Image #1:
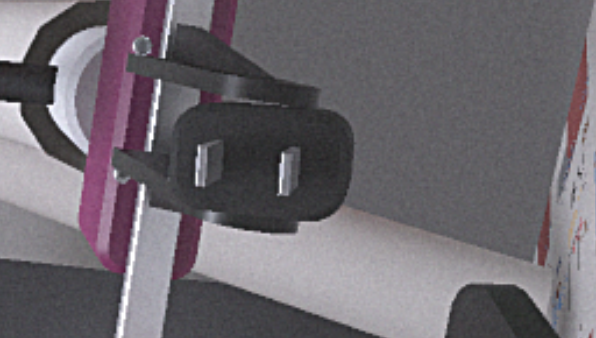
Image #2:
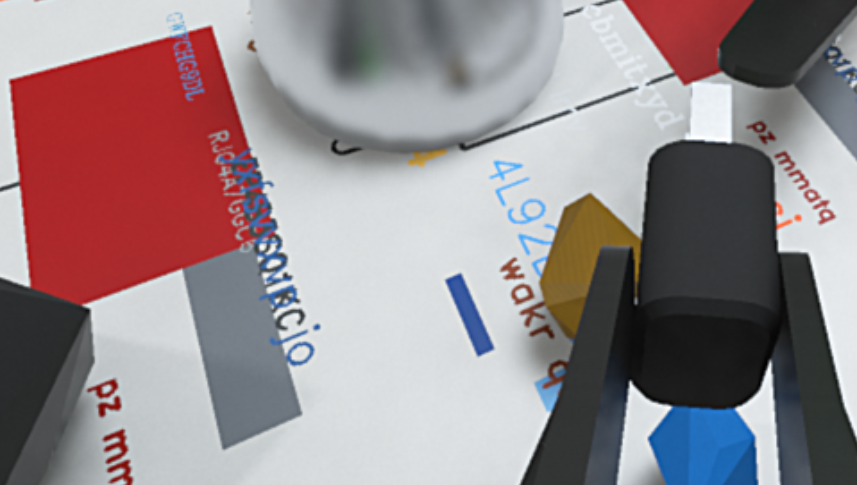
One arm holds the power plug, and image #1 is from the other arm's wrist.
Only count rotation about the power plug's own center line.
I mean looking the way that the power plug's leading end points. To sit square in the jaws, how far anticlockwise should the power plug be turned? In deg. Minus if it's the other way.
4.7
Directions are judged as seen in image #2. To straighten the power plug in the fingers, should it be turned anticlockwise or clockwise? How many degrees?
Anticlockwise, 4.7°
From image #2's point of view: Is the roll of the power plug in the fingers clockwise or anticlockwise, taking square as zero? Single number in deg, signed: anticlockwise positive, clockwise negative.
-4.7
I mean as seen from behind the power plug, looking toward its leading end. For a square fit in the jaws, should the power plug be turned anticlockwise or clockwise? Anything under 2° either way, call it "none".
Anticlockwise
